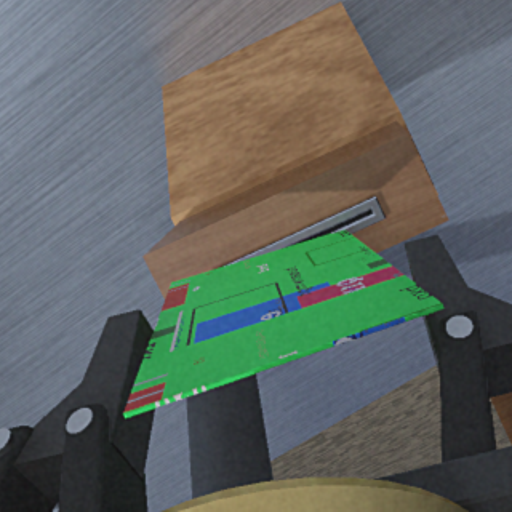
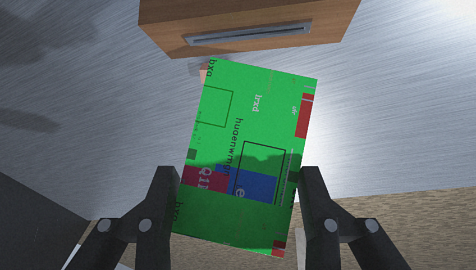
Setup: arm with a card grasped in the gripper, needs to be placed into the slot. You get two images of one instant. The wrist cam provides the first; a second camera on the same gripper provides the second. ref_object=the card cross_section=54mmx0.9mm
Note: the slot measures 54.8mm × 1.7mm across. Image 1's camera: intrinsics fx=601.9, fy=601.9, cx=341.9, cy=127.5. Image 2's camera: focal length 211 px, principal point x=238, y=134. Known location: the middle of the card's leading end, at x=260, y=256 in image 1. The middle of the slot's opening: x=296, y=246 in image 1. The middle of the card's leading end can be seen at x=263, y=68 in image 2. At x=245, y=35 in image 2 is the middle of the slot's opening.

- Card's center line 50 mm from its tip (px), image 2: x=242, y=167
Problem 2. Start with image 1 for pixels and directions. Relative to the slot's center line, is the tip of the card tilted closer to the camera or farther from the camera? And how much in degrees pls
Farther, 10 deg
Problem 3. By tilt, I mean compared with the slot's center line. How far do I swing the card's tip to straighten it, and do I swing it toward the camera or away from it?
10°, toward the camera
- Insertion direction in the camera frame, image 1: [0.00, -0.10, 1.00]
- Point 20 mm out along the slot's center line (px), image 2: x=245, y=74
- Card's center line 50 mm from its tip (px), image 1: x=274, y=300
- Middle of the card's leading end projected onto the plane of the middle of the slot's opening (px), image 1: x=267, y=242
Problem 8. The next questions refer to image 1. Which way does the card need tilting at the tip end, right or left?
Right
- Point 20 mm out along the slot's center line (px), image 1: x=291, y=266
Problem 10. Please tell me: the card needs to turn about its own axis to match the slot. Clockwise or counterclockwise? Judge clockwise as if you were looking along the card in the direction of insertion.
Counterclockwise
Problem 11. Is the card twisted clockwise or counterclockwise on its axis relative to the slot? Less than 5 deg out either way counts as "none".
Clockwise
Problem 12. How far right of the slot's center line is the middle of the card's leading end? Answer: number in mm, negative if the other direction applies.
-9.6
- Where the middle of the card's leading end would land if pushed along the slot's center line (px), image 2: x=263, y=40
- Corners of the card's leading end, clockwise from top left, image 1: x=176, y=280, x=340, y=230, x=341, y=233, x=176, y=283
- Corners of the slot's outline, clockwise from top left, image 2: x=193, y=40, x=302, y=28, x=302, y=30, x=194, y=42
